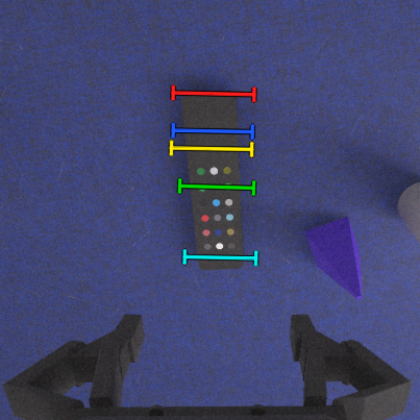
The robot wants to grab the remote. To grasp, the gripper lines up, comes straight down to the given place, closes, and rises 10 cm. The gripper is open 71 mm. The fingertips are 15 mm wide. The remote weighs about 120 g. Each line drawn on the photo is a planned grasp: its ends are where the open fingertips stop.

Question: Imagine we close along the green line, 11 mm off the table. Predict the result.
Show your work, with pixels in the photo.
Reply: Open fingertips: [179, 185] and [253, 188]
Way in: clear.
The fingers overlap it by 8 mm from their tips.
Width at the pads: 47 mm
Once gripped, the pads press on it head-on.
Weight: about 120 g
Center of mass: [216, 187], 2 mm horizontally from the middle of where it's gripped
The pads can hold that.
Answer: It's held firmly, and lifts cleanly.
